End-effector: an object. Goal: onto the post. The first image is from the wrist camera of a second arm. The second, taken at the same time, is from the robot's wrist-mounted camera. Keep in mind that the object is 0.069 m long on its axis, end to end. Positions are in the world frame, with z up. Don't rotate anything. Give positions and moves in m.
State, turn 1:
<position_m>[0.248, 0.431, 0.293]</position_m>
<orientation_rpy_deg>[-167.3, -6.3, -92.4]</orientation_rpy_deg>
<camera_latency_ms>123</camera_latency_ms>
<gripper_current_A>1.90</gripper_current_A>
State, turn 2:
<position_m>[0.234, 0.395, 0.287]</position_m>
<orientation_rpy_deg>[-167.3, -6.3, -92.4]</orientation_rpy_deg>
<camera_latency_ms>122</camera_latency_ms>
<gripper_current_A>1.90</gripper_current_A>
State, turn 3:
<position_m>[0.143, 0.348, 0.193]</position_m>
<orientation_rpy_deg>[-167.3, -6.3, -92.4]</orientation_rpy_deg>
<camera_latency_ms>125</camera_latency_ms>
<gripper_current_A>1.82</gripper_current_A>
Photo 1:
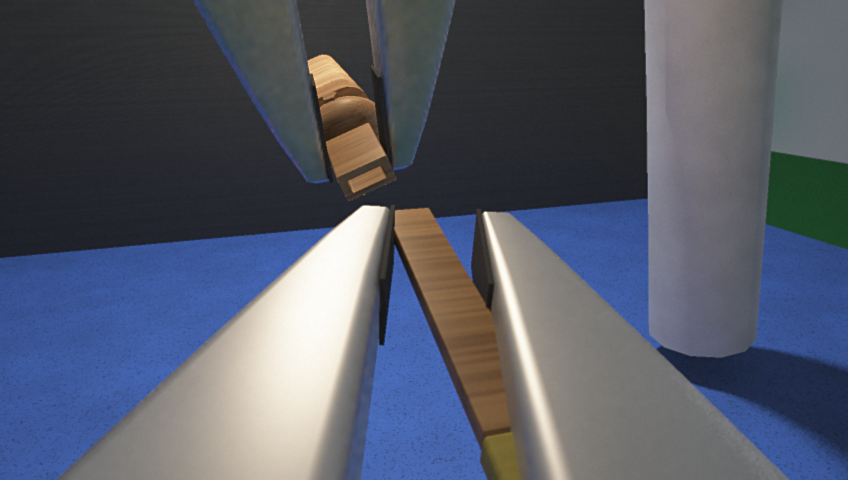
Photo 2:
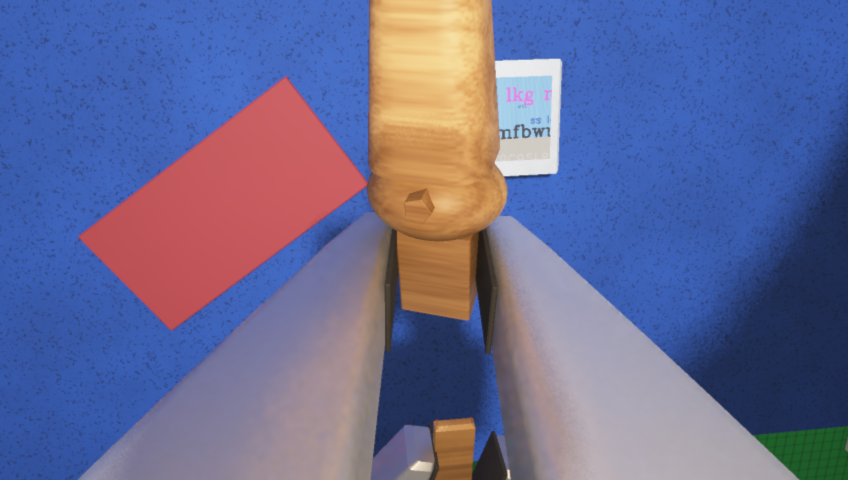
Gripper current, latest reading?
1.82 A

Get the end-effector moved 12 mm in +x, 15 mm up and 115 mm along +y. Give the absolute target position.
[0.155, 0.463, 0.208]

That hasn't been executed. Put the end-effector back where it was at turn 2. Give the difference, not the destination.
[0.091, 0.047, 0.094]
